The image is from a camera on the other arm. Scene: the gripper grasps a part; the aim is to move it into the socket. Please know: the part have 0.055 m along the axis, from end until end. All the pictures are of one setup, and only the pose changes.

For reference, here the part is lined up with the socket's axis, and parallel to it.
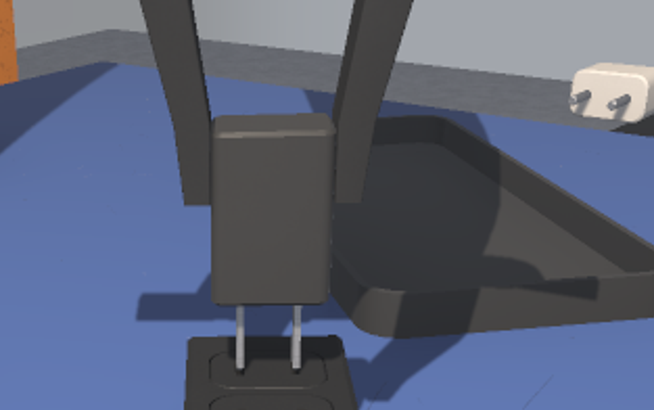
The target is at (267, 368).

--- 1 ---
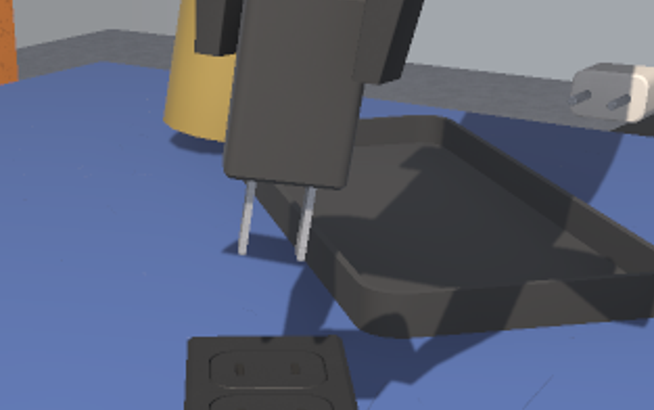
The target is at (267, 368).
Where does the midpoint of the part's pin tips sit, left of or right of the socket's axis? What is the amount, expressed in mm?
right, 0.2 mm
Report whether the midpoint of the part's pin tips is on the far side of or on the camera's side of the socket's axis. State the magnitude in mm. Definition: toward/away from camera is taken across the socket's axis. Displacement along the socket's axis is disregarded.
camera's side, 2.5 mm
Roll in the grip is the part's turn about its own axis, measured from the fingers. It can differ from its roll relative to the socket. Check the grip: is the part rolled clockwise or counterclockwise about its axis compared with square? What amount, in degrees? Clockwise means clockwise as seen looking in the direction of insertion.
counterclockwise, 27°
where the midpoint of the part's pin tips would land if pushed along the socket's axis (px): (268, 373)
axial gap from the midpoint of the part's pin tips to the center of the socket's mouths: 28.5 mm

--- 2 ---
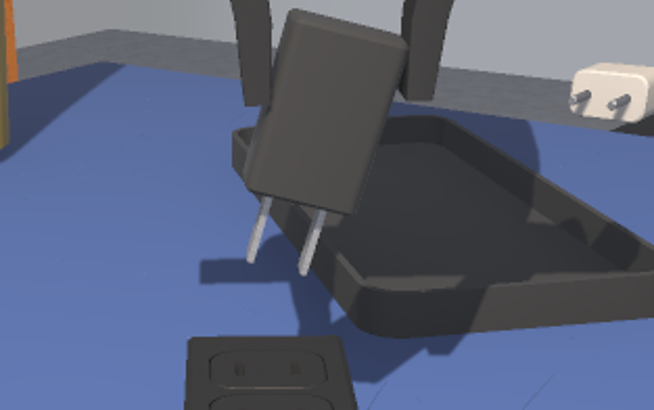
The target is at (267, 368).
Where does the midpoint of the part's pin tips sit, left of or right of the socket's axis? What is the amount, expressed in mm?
right, 1.4 mm
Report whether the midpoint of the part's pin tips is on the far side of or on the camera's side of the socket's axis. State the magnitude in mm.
far side, 15.5 mm
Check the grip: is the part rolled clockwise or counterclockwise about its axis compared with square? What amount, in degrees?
0°
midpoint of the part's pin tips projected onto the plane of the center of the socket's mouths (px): (273, 342)
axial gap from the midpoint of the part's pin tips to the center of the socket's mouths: 19.6 mm

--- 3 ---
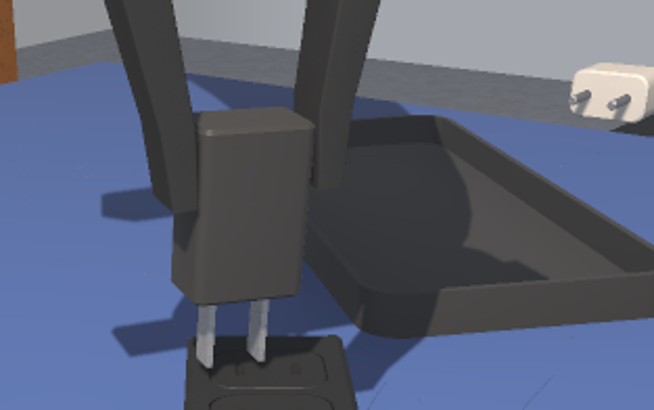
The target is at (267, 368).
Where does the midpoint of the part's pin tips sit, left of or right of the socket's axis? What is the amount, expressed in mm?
left, 8.6 mm
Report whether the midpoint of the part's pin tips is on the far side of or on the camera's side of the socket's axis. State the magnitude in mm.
camera's side, 1.1 mm
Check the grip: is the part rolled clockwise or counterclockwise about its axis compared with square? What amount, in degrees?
counterclockwise, 1°
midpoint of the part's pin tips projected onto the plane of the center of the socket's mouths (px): (229, 370)
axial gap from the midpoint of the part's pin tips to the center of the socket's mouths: 2.7 mm

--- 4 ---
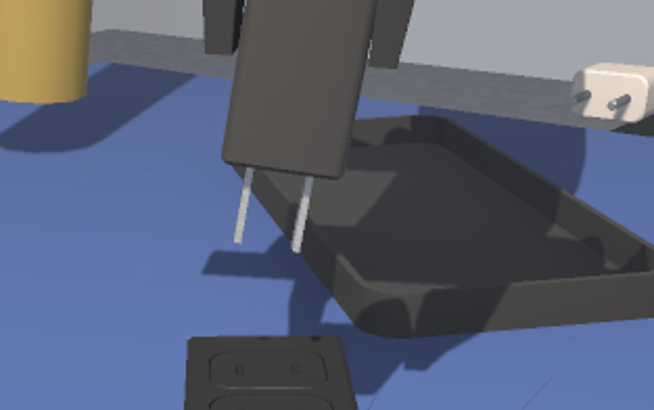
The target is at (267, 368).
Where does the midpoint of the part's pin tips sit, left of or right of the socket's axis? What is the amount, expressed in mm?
left, 0.8 mm
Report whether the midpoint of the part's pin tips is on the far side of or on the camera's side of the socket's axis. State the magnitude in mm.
camera's side, 2.1 mm
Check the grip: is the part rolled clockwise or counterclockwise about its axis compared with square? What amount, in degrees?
counterclockwise, 7°
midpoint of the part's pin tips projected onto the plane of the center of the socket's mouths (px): (263, 372)
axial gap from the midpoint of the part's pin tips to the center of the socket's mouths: 30.4 mm

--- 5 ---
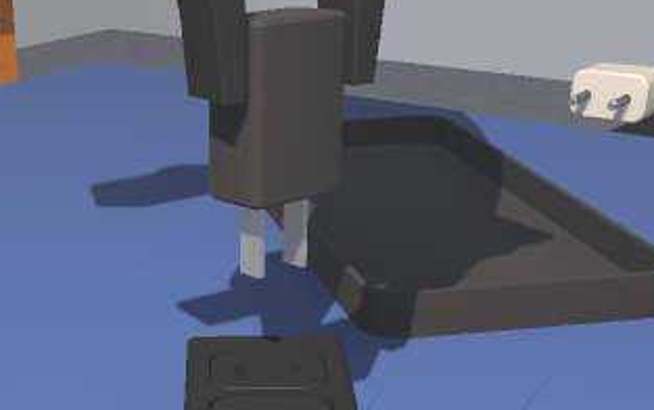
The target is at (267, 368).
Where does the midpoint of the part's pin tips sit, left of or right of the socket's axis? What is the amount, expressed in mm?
right, 1.0 mm
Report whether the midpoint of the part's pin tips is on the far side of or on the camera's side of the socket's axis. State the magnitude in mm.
far side, 5.8 mm
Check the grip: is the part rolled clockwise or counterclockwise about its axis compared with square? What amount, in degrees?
counterclockwise, 7°
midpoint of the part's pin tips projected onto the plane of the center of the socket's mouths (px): (271, 358)
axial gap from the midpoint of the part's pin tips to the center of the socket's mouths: 21.8 mm

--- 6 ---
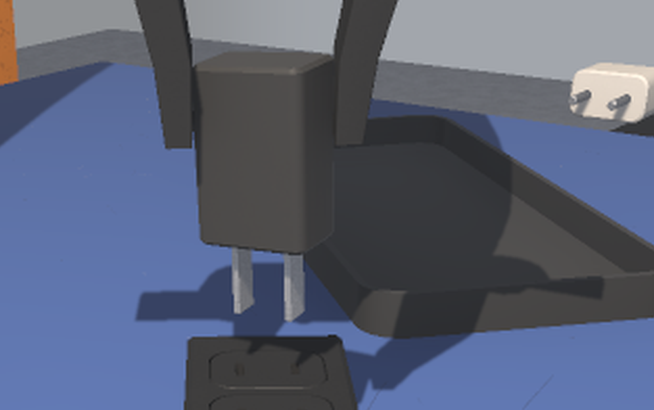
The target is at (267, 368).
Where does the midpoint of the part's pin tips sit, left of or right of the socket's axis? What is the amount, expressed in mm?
right, 0.1 mm
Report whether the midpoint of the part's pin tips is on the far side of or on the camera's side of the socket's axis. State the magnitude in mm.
camera's side, 2.2 mm
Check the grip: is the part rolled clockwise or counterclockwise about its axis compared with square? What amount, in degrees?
clockwise, 30°
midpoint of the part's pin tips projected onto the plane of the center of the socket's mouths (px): (267, 372)
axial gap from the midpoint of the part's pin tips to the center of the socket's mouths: 14.6 mm

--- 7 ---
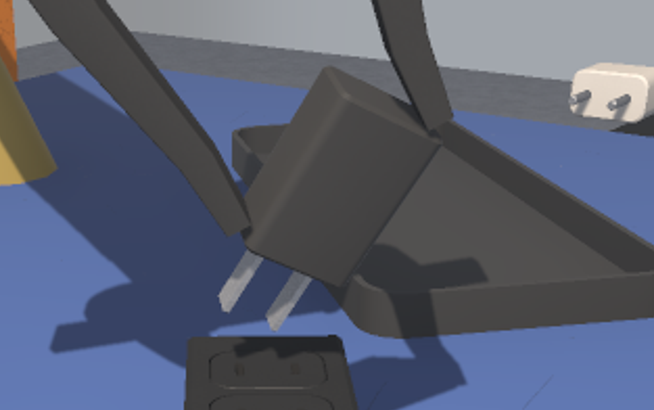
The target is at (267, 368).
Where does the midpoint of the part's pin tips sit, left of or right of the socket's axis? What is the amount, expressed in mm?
left, 4.9 mm
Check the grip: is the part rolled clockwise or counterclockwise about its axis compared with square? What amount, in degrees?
counterclockwise, 4°
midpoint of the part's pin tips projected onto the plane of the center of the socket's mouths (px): (246, 369)
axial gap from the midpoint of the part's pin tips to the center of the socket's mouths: 13.4 mm
